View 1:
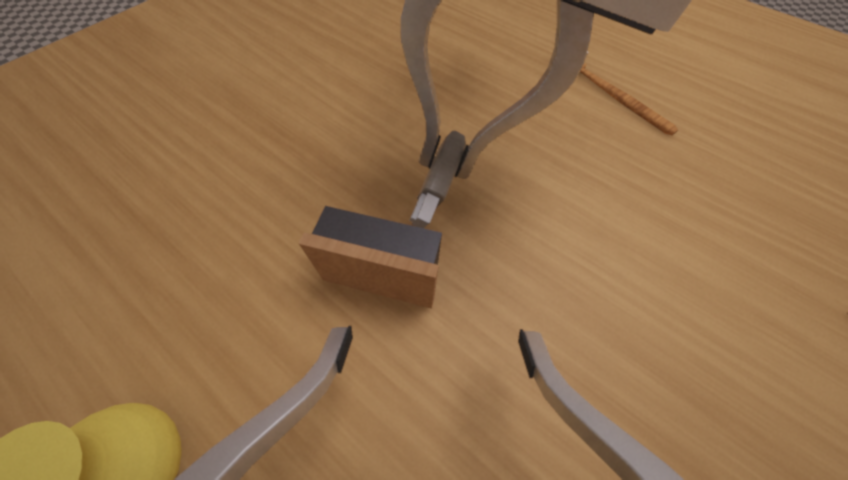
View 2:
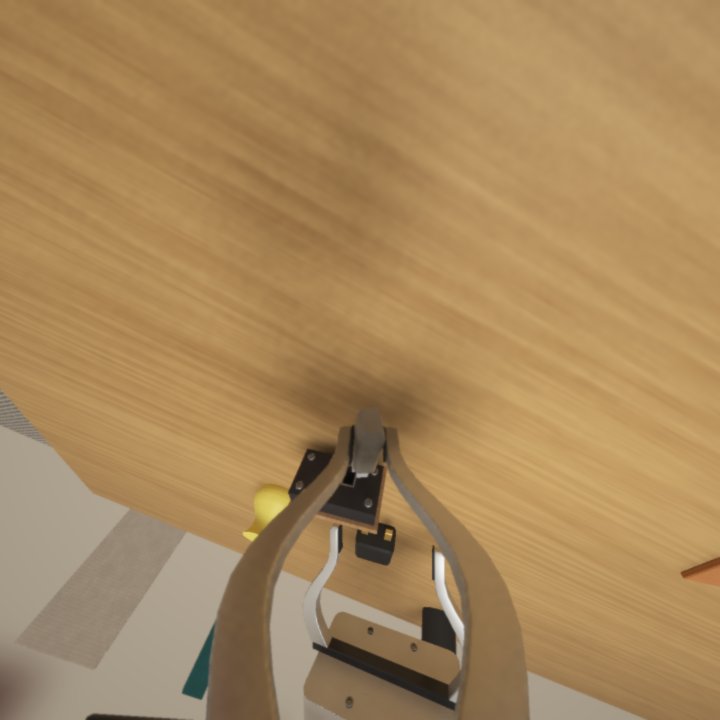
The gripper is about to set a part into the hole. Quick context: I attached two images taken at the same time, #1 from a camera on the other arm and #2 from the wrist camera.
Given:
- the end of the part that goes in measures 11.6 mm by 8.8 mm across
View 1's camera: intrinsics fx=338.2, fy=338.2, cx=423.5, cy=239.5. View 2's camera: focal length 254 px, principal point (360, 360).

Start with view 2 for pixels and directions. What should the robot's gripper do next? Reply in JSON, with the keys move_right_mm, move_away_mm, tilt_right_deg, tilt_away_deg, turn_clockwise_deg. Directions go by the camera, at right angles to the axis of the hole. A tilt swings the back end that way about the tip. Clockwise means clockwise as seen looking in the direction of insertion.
{"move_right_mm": -6.9, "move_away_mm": 1.6, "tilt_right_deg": -4, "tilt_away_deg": 8, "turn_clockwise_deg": 19}
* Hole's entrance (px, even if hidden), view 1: (399, 242)
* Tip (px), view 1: (420, 223)
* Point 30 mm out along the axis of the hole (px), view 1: (415, 194)
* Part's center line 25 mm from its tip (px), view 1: (436, 183)
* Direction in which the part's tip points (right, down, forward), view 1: [-0.35, 0.87, -0.35]
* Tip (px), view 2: (360, 467)
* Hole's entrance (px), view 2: (349, 475)
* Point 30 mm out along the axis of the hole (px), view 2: (349, 449)
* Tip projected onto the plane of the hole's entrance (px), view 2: (360, 477)
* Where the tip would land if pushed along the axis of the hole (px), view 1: (413, 246)
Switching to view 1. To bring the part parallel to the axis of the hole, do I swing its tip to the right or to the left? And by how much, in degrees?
5 deg right
